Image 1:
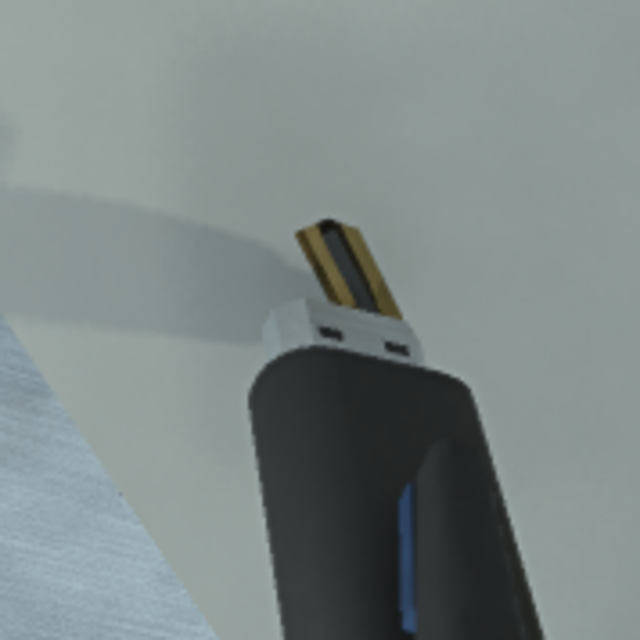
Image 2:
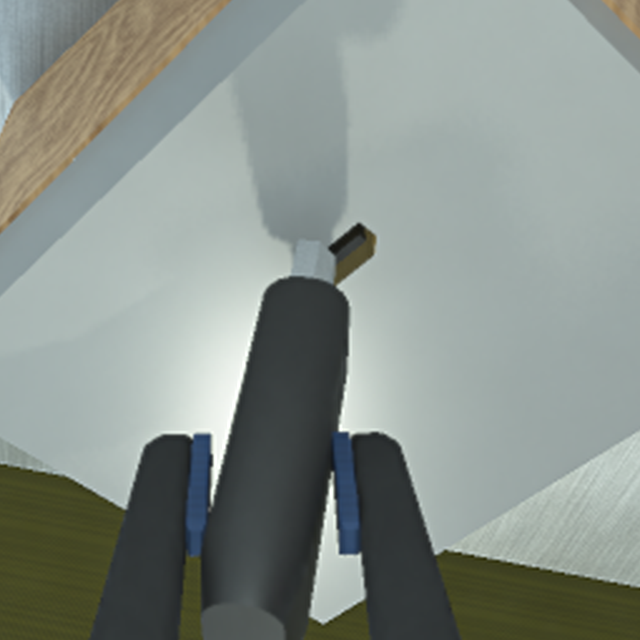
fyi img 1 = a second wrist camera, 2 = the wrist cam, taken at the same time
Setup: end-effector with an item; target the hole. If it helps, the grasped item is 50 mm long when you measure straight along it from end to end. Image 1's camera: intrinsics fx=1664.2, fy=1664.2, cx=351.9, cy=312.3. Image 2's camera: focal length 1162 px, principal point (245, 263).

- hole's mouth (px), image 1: (354, 286)
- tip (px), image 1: (345, 326)
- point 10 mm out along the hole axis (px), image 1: (373, 346)
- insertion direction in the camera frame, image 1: [-0.16, -0.52, 0.84]
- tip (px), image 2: (316, 282)
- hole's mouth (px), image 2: (331, 267)
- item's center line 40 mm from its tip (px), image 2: (262, 554)
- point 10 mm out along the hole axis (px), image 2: (335, 318)
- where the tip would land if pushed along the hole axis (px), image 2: (315, 263)
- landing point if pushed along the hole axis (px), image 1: (338, 303)

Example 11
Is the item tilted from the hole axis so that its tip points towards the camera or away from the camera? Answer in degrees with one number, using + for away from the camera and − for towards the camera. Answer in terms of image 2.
-3

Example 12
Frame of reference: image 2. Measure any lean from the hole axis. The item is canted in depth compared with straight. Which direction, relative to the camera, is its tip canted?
Toward the camera

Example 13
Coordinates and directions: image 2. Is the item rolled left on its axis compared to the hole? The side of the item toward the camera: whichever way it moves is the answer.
yes

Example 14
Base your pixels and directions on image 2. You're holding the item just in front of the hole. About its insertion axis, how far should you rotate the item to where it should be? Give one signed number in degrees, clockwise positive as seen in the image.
+44°

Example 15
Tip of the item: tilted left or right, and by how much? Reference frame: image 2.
Right by 10°
